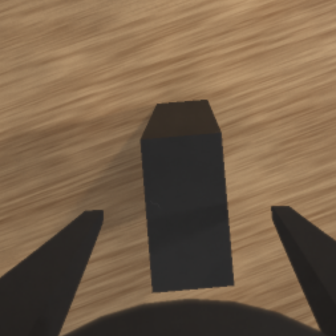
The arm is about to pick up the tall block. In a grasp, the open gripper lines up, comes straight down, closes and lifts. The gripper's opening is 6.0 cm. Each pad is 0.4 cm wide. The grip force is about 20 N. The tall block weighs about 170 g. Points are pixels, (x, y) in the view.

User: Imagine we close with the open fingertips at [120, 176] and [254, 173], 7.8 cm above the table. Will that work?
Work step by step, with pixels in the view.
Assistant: Way in: clear.
The fingers overlap it by 2.4 cm from their tips.
Width at the pads: 3.2 cm
Once gripped, the pads press on it head-on.
Weight: about 170 g
Center of mass: [186, 173], 0.7 cm horizontally from the middle of where it's gripped
The pads can hold that.
Answer: Yes
